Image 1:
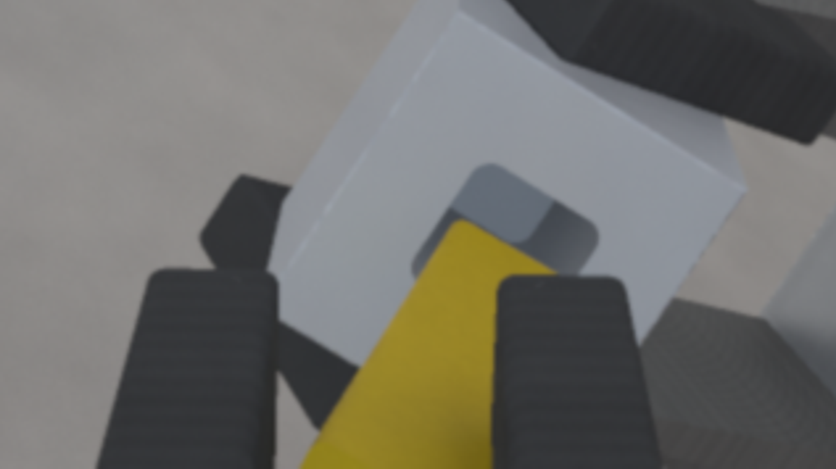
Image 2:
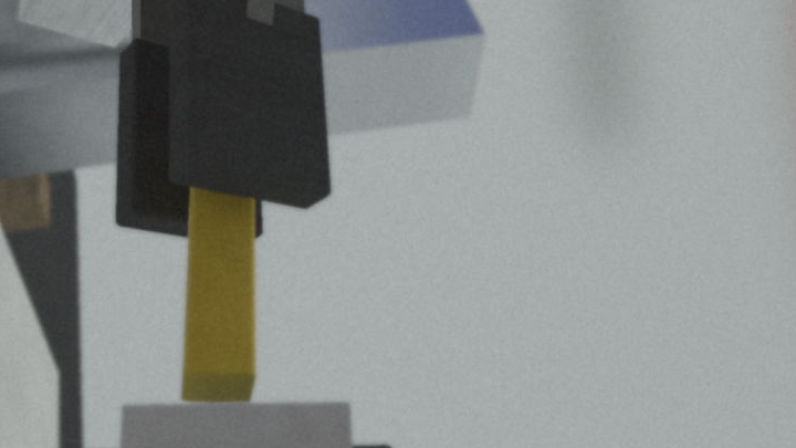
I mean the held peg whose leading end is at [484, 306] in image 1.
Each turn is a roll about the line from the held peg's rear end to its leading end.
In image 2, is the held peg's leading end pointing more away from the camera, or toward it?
Toward
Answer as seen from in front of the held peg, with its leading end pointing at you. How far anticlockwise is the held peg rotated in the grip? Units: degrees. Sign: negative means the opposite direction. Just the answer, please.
26
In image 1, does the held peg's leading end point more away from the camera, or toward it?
Away
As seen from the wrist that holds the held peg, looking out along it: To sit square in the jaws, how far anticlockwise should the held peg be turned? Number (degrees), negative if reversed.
26
